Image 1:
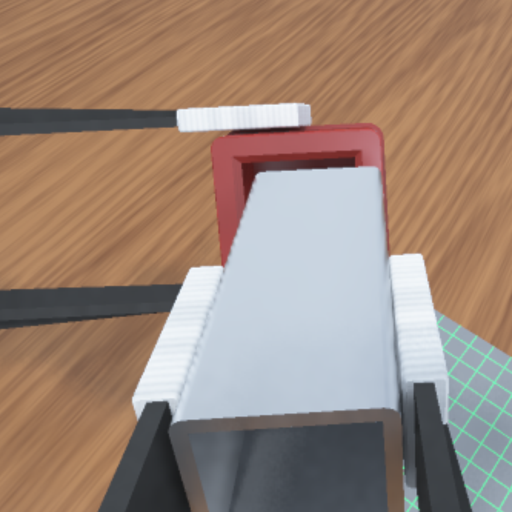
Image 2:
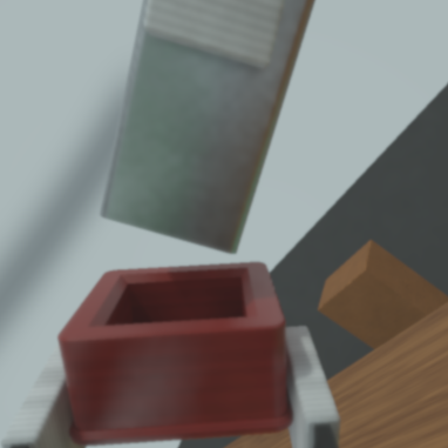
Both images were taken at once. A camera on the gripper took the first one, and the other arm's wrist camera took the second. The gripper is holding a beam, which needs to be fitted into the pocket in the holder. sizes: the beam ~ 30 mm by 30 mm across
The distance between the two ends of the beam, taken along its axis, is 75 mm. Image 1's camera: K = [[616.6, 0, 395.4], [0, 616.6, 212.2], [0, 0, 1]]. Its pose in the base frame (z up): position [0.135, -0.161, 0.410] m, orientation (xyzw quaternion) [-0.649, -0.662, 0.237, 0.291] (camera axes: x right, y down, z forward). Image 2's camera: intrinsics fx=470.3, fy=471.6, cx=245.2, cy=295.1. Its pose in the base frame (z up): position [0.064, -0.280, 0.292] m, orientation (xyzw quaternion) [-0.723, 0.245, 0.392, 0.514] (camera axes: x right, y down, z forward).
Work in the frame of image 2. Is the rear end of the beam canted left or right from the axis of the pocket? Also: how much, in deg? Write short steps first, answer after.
Leading end at (174, 221)
30 mm back along its center line: (208, 90)
If it were straight, that would be at (161, 84)
The difference has a component of 46.1 px right
At about 4.6 px/mm, that's 46.1 / 4.6 = 10.0 mm
Its rear end leans asin(10.0 / 30) = 19° that way, so its leading end points left
Final answer: 19 degrees right

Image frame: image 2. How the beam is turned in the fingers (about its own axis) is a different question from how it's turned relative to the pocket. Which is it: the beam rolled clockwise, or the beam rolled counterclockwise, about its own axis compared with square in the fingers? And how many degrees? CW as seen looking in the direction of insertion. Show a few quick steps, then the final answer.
Across its leading end, its midline runs from (112, 202) to (234, 238)
Square in the fingers, that would run from (112, 202) to (234, 238)
So it's rolled about 0°
Final answer: 0 degrees

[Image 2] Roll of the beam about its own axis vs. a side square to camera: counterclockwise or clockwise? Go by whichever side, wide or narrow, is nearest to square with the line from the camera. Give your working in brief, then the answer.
Across its leading end, its midline runs from (112, 202) to (234, 238)
Square to the camera, that would run from (112, 203) to (234, 237)
So it's rolled about 2° clockwise
Final answer: clockwise

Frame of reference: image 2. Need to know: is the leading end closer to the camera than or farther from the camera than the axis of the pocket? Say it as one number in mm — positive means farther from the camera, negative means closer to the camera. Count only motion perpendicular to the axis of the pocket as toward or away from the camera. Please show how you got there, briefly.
Leading end at (174, 221), pocket at (179, 292)
Gap along the axis ≈ 15.8 mm
Pushed straight in, it lands at (180, 283)
Its miss has a component of 9.0 px farther from the camera
Scale that way ≈ 1.34 px/mm
Offset = 9.0 / 1.34 = 6.7 mm
Final answer: +6.7
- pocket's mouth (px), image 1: (301, 216)
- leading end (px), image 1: (323, 224)
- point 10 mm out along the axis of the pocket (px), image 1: (298, 223)
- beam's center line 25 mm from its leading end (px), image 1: (317, 283)
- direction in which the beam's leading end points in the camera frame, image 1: [-0.05, -0.48, 0.88]
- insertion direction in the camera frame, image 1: [-0.06, -0.15, 0.99]
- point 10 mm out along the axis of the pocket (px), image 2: (175, 251)
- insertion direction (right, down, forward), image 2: [0.04, 0.94, 0.35]
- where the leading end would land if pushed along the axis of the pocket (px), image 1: (326, 214)
